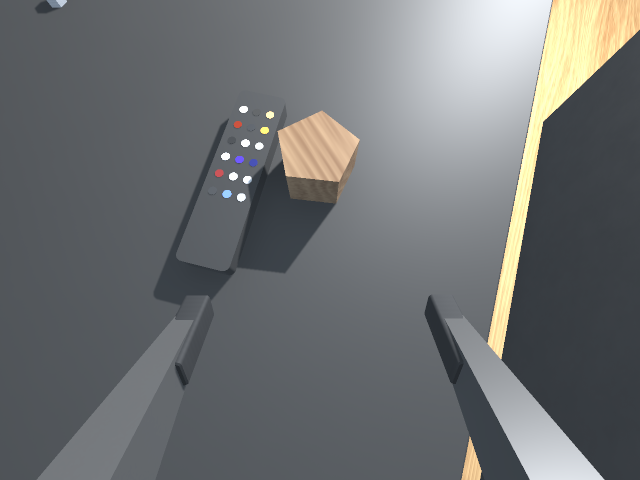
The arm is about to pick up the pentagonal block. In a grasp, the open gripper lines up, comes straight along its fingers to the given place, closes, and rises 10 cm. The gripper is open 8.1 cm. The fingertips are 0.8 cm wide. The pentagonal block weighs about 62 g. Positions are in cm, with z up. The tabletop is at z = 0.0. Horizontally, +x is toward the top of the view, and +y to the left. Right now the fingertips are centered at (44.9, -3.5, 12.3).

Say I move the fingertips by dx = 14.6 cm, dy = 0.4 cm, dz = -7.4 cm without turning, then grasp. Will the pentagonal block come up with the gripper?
No
